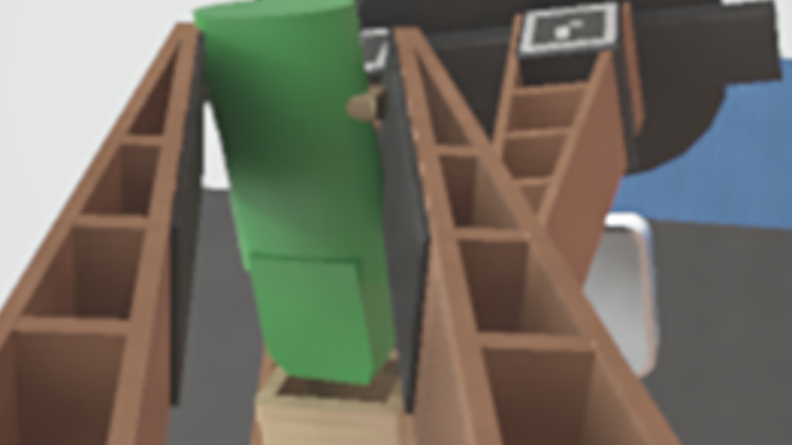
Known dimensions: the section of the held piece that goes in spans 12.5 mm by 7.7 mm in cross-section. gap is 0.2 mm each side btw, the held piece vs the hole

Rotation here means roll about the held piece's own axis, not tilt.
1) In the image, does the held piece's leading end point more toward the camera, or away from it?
Away

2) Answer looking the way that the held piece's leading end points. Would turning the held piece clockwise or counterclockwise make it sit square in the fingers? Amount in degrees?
Counterclockwise, 28 deg

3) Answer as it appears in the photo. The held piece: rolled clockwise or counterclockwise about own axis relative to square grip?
Clockwise

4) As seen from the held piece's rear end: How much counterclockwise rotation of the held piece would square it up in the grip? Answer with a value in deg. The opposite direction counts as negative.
28
